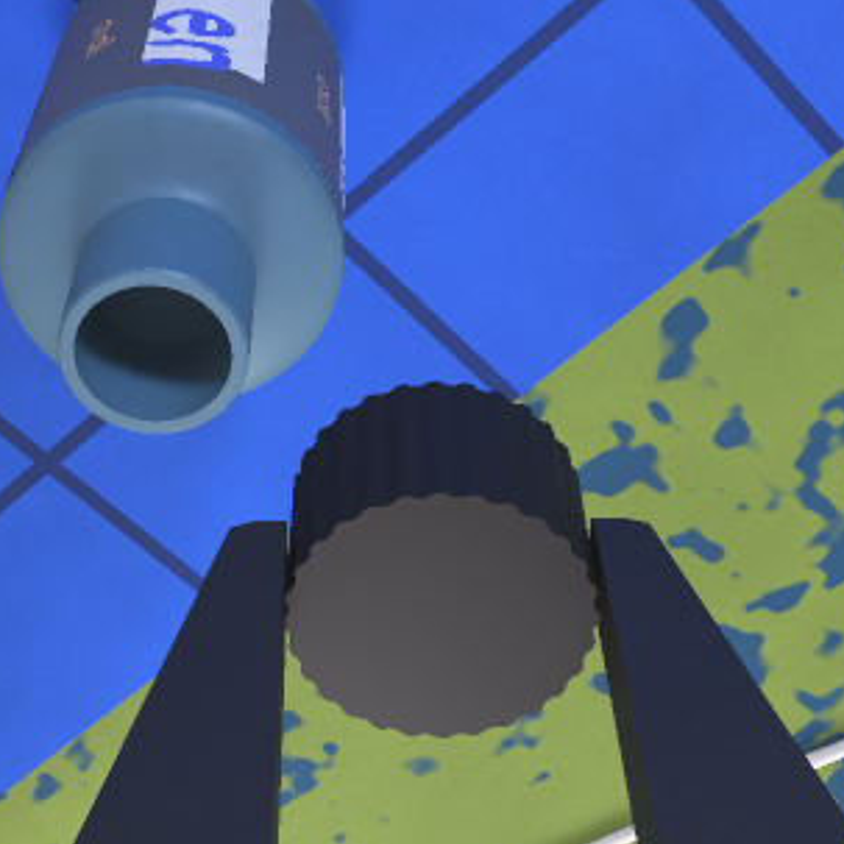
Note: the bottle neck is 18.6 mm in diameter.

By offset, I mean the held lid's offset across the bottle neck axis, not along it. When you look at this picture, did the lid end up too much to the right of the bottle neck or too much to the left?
right
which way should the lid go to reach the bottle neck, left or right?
left
